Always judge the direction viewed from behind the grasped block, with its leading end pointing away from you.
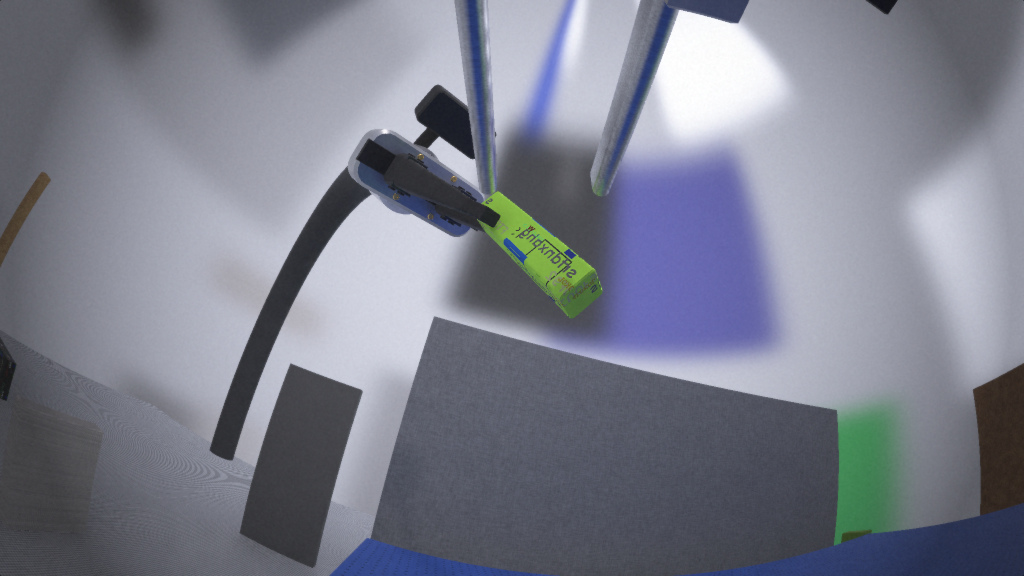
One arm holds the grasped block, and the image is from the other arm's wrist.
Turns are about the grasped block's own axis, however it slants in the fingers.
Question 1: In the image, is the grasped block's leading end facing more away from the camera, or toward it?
Toward
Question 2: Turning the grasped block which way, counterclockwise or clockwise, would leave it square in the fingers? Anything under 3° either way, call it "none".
Clockwise
